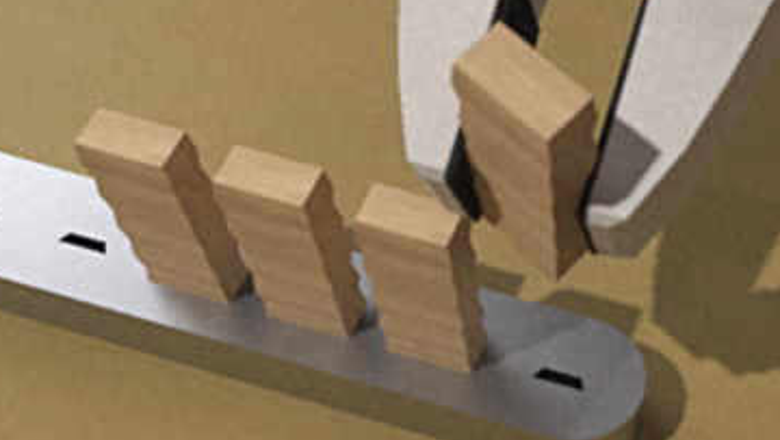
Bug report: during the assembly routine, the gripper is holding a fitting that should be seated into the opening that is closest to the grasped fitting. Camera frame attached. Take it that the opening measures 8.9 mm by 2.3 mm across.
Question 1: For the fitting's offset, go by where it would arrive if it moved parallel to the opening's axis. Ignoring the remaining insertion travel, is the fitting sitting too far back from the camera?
Yes.
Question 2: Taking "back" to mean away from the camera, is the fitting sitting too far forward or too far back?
too far back
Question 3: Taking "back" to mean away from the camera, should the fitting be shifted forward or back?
forward
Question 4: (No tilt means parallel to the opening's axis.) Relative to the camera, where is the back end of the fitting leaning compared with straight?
Toward the camera
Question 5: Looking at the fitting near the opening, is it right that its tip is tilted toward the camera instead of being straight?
No
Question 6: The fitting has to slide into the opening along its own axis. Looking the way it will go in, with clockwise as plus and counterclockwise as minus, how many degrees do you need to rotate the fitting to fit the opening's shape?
-24°
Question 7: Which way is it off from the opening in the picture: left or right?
Left
